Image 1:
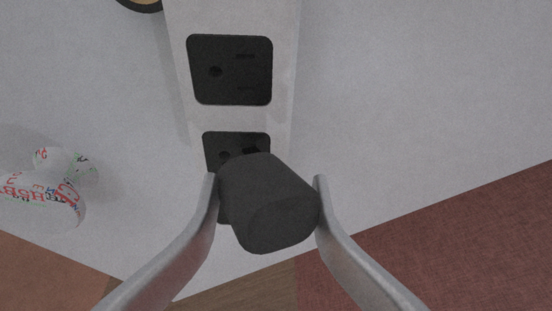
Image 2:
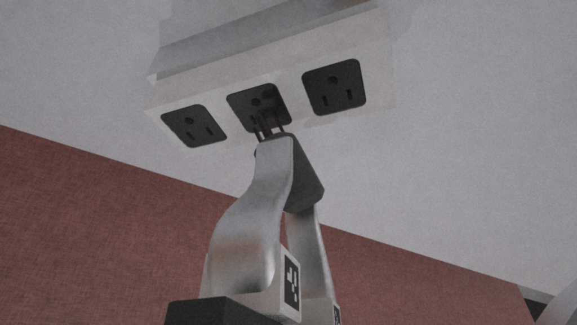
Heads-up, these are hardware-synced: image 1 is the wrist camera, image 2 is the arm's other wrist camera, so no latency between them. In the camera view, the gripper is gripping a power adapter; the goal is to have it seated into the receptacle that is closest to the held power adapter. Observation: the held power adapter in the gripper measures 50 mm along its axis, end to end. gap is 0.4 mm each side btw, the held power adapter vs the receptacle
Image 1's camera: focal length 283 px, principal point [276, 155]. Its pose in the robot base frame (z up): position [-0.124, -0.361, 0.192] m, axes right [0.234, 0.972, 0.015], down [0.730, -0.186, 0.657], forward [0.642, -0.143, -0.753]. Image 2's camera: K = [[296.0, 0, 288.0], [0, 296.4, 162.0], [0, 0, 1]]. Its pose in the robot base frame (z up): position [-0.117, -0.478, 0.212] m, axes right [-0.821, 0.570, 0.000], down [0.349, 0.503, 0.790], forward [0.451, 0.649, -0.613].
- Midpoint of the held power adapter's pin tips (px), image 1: [238, 163]
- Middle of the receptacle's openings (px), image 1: [237, 155]
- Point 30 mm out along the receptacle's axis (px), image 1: [230, 207]
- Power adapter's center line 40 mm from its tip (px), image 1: [272, 208]
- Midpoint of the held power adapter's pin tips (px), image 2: [262, 120]
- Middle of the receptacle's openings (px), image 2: [260, 110]
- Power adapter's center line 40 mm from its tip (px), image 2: [295, 186]
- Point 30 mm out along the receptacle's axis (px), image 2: [256, 153]
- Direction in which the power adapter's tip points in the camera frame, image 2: [-0.43, -0.83, 0.35]
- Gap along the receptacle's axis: 7 mm
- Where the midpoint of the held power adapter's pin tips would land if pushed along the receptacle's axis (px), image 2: [263, 111]
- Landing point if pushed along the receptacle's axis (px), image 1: [239, 153]
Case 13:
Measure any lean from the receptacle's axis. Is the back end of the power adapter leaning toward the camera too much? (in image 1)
Yes
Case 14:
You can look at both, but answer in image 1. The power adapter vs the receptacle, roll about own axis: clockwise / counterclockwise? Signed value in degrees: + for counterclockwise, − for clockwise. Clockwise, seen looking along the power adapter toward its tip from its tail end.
0
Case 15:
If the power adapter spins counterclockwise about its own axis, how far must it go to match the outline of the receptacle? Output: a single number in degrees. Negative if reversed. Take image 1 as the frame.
0
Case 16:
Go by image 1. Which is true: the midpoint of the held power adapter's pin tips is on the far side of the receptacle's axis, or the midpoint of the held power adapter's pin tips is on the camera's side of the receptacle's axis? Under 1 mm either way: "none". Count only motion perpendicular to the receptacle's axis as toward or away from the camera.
Camera's side
